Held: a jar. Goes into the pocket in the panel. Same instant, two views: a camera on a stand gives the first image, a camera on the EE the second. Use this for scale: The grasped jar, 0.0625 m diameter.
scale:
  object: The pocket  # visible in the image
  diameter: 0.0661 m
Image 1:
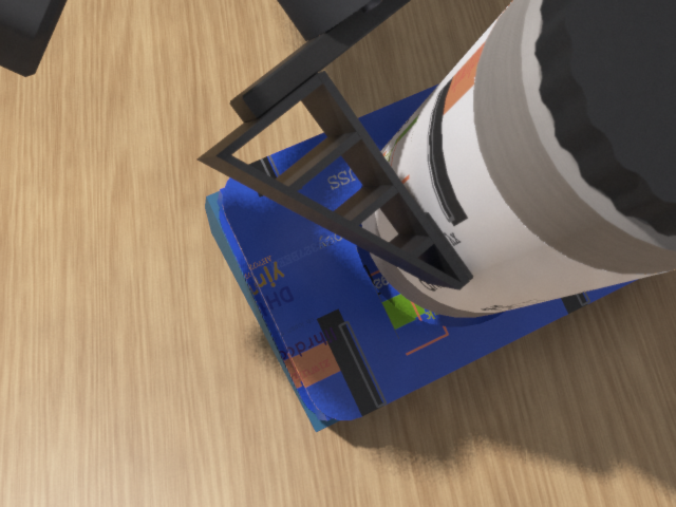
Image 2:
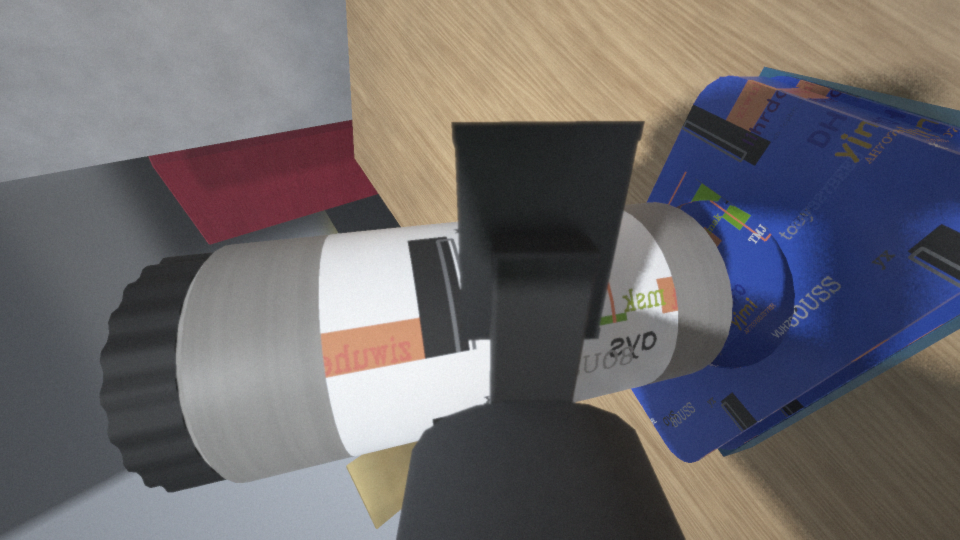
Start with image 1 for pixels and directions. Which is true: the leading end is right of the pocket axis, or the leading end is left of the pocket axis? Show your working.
Leading end at [460, 215], pocket at [452, 227]
Gap along the axis ≈ 24.1 mm
Pushed straight in, it lands at [438, 229]
Its miss has a component of 13.4 px left
Scale that way ≈ 2.93 px/mm
Offset = 13.4 / 2.93 = 4.6 mm
Answer: Left

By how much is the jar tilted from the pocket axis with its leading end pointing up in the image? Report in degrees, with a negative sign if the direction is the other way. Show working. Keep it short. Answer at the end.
Leading end at [460, 215]
50 mm back along its center line: [519, 179]
If it were straight, that would be at [517, 178]
The difference has a component of 1.7 px down in the image
At about 3.86 px/mm, that's 1.7 / 3.86 = 0.4 mm
Its back end leans asin(0.4 / 50) = 0° that way
Answer: 0

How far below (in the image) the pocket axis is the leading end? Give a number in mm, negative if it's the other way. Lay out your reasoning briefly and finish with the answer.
Leading end at [460, 215], pocket at [452, 227]
Gap along the axis ≈ 24.1 mm
Pushed straight in, it lands at [438, 229]
Its miss has a component of 3.1 px down in the image
Scale that way ≈ 2.98 px/mm
Offset = 3.1 / 2.98 = 1.0 mm
Answer: 1.0
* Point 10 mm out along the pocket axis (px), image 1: [460, 221]
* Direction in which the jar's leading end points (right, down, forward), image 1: [-0.18, 0.14, 0.97]
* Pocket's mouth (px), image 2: [699, 284]
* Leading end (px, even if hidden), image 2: [655, 287]
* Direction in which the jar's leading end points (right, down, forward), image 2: [0.97, -0.13, 0.23]
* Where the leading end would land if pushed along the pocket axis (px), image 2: [707, 278]

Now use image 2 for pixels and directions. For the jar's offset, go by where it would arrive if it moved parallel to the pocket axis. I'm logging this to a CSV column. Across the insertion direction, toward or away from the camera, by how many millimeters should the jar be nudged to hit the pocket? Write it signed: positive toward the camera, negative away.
-4.3

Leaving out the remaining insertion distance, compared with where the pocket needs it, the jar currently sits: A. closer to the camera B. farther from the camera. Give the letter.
A
